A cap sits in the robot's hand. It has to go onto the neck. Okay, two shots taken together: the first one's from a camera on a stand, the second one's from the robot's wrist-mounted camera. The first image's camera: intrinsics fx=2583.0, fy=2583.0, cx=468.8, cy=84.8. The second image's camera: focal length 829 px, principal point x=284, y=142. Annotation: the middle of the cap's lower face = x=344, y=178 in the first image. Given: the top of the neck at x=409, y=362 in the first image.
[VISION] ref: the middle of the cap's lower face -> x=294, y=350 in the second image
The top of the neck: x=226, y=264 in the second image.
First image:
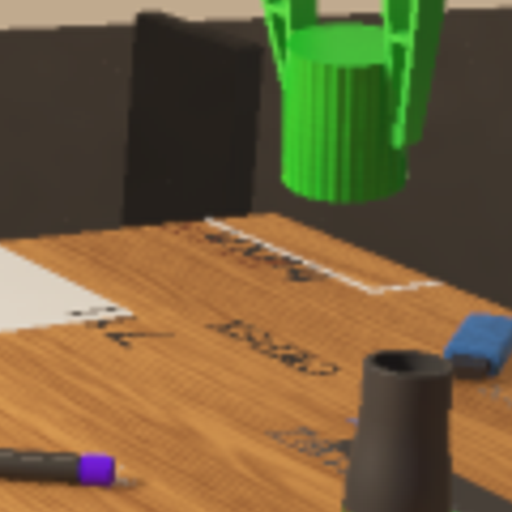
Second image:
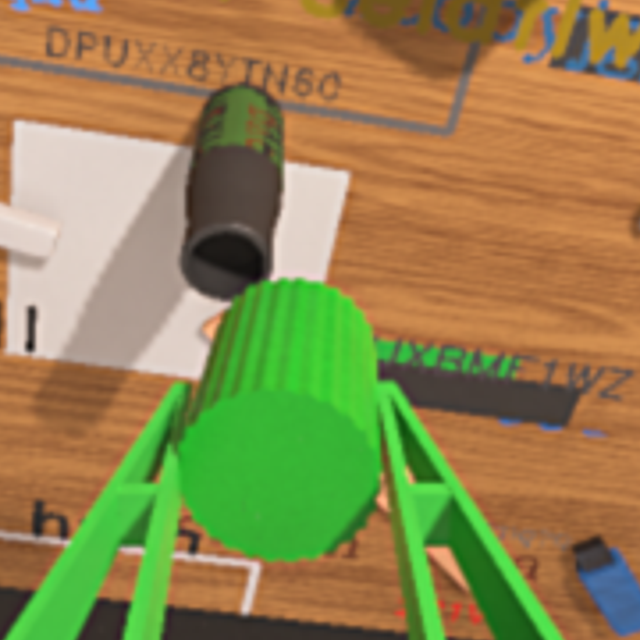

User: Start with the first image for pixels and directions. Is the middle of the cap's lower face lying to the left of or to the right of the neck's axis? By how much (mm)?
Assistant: left, 17 mm

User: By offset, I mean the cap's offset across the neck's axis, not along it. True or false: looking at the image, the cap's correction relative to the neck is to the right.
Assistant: True

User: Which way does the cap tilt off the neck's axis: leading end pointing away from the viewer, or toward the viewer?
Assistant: away

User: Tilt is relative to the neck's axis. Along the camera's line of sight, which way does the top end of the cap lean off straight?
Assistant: Toward the camera
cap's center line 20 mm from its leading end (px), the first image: x=347, y=91
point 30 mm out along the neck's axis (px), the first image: x=421, y=228
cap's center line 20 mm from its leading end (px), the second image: x=284, y=426
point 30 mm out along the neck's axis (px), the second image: x=216, y=361
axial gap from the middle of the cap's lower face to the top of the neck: 39 mm
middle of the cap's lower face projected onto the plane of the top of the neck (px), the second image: x=292, y=222
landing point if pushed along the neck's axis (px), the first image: x=330, y=354
